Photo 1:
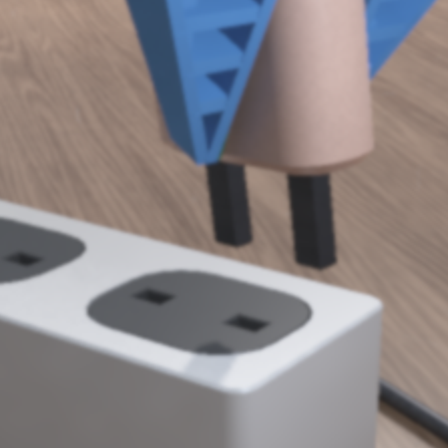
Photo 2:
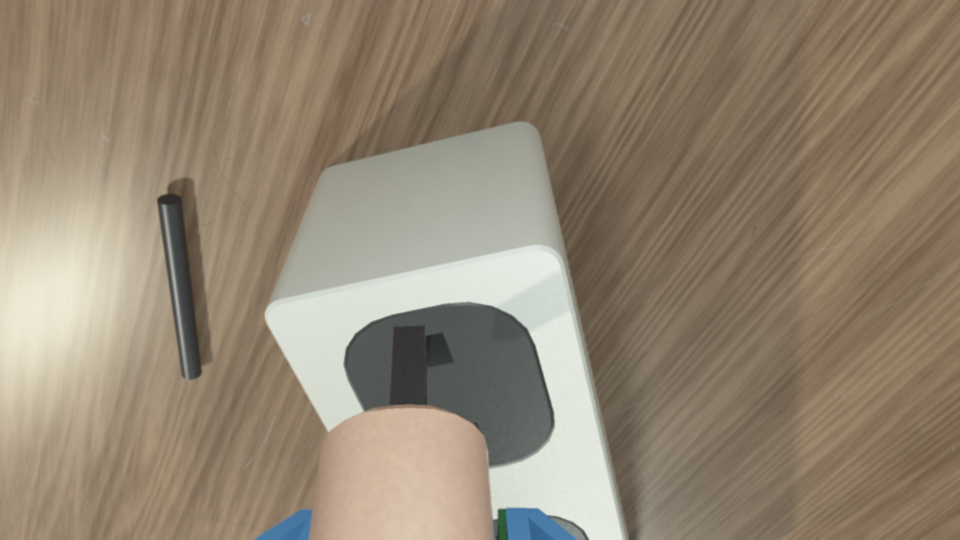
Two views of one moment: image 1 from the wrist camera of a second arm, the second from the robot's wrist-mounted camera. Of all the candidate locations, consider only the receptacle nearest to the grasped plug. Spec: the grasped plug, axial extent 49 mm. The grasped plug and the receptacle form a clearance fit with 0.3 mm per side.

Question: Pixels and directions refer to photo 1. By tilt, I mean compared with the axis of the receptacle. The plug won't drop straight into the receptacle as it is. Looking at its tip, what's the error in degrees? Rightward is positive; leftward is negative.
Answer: +6°
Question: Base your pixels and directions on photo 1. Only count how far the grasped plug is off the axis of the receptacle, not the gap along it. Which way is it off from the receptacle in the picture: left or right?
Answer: Right
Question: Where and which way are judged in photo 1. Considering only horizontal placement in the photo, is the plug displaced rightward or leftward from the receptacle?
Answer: It's displaced rightward.
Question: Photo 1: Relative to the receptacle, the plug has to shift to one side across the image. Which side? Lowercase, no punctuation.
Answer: left
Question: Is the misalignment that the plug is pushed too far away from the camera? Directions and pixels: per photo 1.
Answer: No
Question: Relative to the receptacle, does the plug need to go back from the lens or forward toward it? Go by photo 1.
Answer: Back from the lens, 9.4 mm.
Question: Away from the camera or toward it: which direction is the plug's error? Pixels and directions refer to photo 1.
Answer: Toward the camera.
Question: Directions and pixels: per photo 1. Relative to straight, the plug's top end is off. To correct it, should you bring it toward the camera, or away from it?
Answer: toward
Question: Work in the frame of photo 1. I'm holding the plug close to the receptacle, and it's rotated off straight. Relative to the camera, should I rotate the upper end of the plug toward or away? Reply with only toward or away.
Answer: toward
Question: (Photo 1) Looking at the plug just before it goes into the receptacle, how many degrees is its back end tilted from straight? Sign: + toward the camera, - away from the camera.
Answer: -3°
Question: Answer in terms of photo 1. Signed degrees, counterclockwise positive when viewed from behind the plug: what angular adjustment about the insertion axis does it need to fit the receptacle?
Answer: +14
